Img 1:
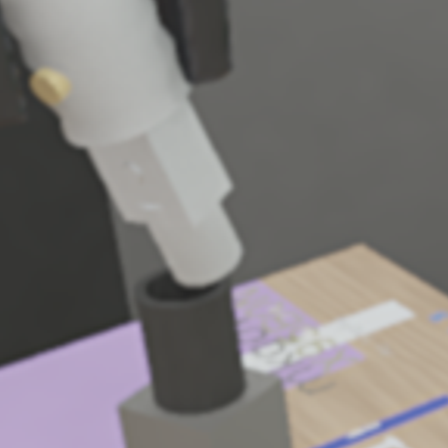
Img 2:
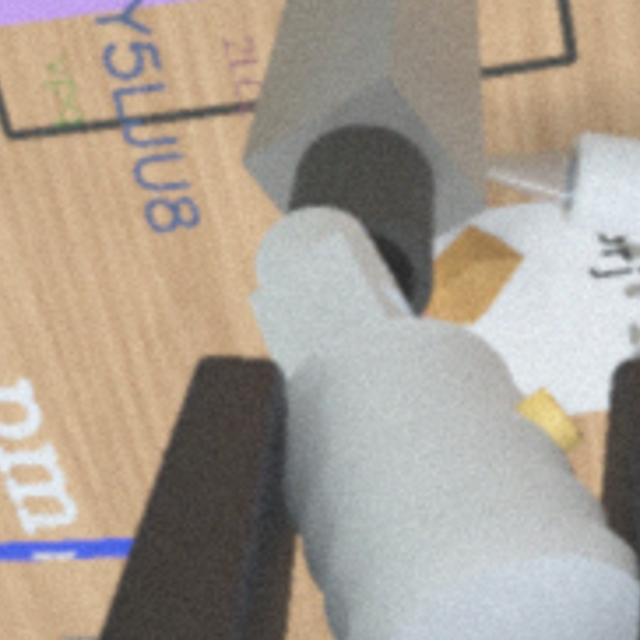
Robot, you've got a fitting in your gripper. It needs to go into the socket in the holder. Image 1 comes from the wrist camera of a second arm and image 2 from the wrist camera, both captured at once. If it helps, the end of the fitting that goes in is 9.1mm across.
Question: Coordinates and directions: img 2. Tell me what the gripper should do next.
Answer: Swing the fitting's rear end 16.0 degrees left and 6.4 degrees away from the camera, pivoting on its tip. Shift the fitting 3.5 mm right and 4.6 mm away from the camera. Then slide it straight in.
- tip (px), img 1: (209, 263)
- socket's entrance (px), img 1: (182, 284)
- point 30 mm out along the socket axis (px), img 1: (144, 64)
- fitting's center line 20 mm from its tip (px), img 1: (143, 135)
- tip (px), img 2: (312, 257)
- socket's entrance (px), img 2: (354, 281)
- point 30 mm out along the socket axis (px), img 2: (328, 527)
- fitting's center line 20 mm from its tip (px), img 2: (377, 392)
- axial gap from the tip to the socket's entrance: 4.5 mm
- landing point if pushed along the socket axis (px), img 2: (317, 228)
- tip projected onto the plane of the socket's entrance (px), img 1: (214, 294)
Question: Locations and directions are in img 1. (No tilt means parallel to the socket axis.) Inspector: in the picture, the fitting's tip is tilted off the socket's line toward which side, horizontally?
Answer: Right
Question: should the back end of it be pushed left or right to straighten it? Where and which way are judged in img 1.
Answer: right
